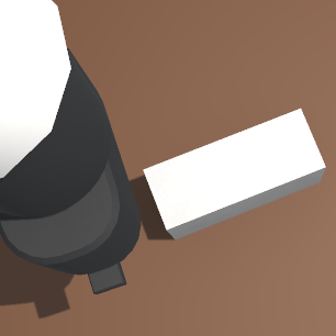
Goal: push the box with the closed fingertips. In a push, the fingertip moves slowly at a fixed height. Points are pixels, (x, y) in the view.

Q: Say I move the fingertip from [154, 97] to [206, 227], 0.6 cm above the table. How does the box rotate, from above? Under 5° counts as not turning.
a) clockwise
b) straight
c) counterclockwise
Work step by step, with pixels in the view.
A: In the view, it goes mostly down.
The center of mass is at [235, 176]. Projected to the push's height, it's at [236, 181].
The push's line passes left of the center of mass.
Pushing down, left of the center of mass, turns it counterclockwise.
Answer: c
